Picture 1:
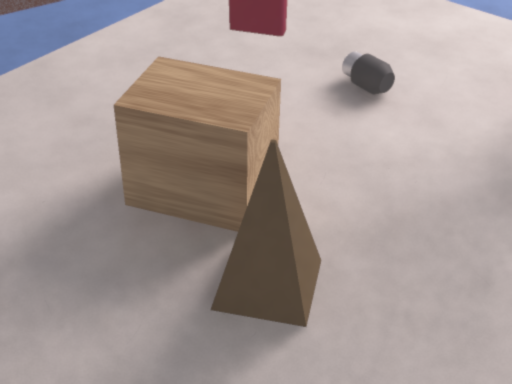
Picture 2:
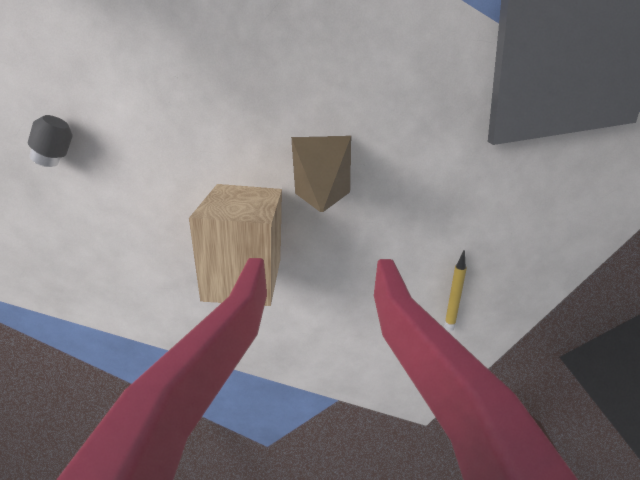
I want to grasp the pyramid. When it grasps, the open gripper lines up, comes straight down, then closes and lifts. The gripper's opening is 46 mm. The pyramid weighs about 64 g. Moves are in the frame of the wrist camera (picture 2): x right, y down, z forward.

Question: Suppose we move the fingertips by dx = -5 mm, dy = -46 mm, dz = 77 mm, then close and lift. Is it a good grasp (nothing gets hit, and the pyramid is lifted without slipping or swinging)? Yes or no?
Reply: Yes

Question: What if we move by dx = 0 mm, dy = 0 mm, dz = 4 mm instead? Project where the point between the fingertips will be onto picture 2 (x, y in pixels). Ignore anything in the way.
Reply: [320, 277]

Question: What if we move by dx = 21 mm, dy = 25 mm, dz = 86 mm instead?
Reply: [351, 300]

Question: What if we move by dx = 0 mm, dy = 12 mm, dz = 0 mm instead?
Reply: [320, 306]

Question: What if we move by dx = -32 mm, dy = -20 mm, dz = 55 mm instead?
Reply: [265, 232]

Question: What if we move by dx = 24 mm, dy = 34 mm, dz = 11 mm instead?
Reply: [372, 350]

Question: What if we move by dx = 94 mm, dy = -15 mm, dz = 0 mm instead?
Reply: [544, 242]

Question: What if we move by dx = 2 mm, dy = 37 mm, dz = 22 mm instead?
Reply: [324, 350]

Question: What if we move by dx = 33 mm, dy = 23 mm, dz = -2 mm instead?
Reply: [399, 334]
